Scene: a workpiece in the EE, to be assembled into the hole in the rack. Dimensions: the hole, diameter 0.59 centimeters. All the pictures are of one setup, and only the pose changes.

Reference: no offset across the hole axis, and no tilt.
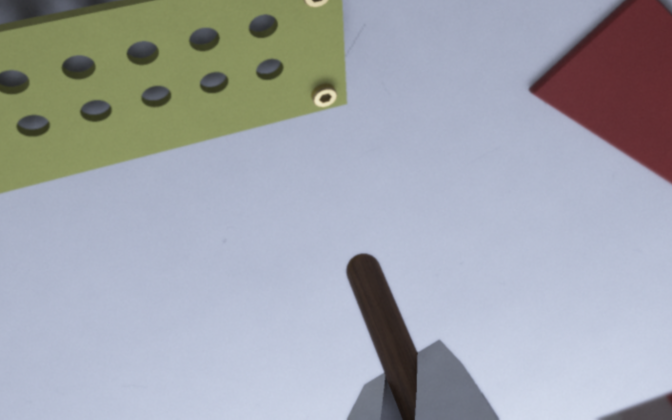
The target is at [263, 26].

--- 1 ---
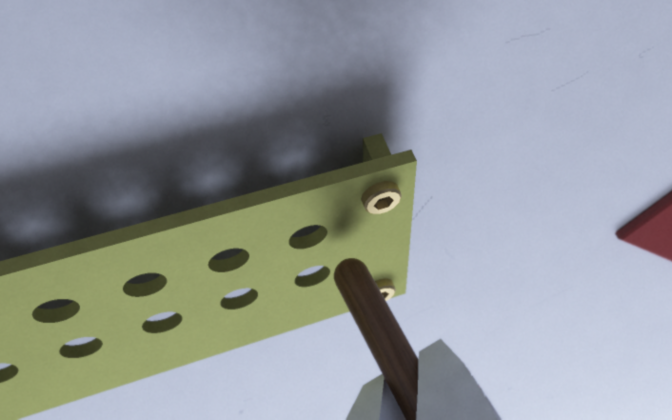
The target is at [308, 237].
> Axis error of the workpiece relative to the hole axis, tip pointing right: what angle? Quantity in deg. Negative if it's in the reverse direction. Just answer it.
-7
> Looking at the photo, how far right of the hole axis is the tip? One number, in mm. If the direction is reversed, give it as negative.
4
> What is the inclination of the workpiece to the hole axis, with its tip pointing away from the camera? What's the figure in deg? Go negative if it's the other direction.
0
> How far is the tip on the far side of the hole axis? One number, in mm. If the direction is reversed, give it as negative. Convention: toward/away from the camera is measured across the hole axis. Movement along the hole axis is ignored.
5
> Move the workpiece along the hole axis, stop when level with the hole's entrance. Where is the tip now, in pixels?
[338, 246]
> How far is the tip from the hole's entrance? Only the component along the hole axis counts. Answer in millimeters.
3 mm

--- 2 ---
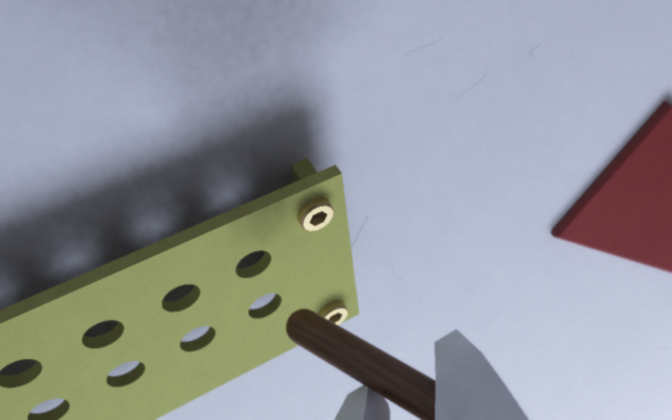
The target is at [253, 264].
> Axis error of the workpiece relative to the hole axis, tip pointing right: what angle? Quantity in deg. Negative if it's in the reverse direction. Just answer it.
-23
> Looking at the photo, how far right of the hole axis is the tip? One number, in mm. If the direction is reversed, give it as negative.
1
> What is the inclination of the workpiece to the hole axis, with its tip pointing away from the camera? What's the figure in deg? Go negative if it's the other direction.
7
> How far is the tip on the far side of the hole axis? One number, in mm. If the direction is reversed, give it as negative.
3
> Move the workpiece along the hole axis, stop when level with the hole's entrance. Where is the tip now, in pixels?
[265, 272]
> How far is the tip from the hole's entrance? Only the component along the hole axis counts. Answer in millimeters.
10 mm

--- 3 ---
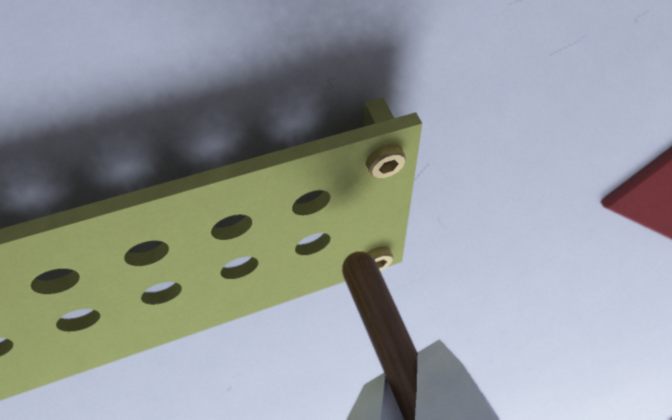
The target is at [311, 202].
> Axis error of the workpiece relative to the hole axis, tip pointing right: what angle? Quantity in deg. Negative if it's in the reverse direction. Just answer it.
0
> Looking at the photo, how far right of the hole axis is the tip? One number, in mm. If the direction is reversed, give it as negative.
3
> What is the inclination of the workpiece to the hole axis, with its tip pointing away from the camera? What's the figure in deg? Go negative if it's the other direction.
-1
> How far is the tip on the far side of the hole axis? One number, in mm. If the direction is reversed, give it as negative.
8
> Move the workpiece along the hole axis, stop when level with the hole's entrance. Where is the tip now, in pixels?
[339, 222]
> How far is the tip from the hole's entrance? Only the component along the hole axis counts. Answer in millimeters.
6 mm

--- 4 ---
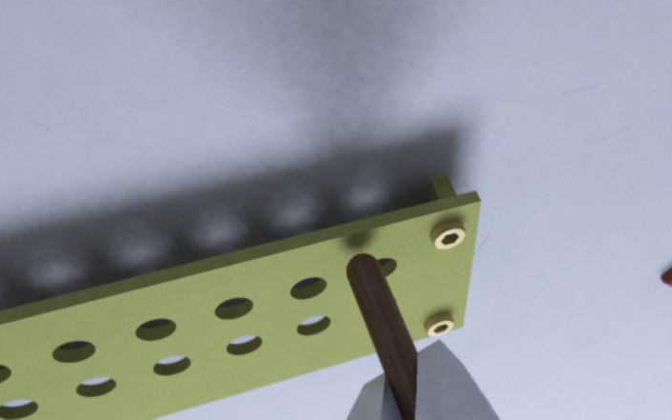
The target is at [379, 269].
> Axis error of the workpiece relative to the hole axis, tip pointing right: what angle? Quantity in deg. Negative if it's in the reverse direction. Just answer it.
-3
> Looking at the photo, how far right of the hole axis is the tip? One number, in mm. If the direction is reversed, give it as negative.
-3
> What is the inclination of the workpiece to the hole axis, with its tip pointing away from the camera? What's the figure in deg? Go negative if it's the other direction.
-2
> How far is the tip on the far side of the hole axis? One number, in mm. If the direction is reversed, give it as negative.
-7
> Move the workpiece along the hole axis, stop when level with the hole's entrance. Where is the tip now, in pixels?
[355, 251]
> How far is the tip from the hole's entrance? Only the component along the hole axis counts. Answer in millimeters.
1 mm

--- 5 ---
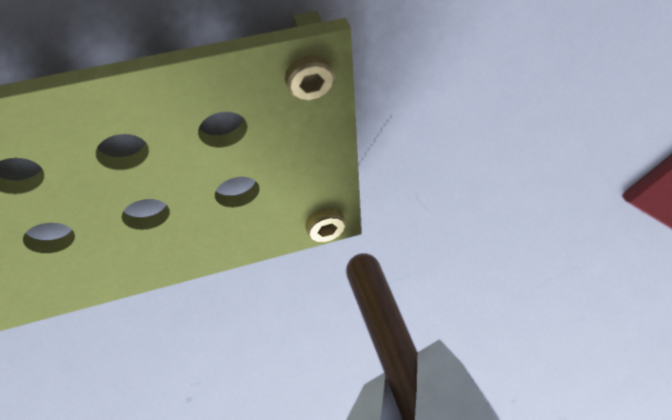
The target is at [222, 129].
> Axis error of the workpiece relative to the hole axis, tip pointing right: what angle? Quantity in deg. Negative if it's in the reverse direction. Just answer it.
-2
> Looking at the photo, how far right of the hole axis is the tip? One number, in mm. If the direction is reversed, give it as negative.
12
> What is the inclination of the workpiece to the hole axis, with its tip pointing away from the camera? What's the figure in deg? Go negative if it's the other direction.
-3
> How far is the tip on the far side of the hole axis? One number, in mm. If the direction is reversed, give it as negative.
32
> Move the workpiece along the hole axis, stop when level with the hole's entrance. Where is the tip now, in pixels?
[354, 247]
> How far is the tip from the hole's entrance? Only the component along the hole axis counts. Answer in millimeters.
2 mm

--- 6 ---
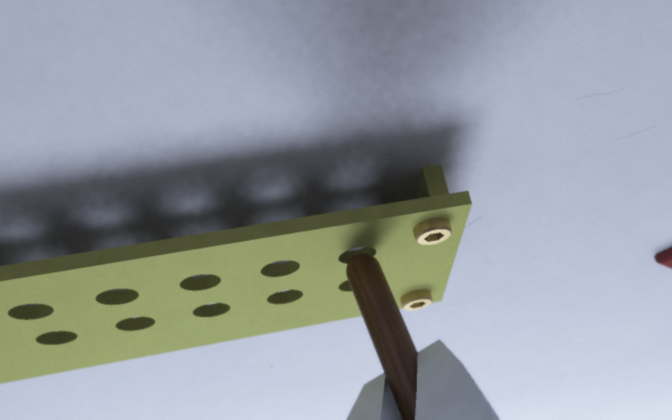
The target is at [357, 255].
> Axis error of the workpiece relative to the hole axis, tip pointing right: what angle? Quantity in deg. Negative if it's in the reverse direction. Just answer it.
-9
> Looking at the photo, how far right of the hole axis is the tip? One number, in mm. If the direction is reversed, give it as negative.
0
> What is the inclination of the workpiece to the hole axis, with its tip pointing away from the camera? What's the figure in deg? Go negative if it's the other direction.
9
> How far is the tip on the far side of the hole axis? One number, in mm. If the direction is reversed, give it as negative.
0
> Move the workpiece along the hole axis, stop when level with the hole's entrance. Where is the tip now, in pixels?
[357, 255]
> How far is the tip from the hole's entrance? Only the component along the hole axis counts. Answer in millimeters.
0 mm
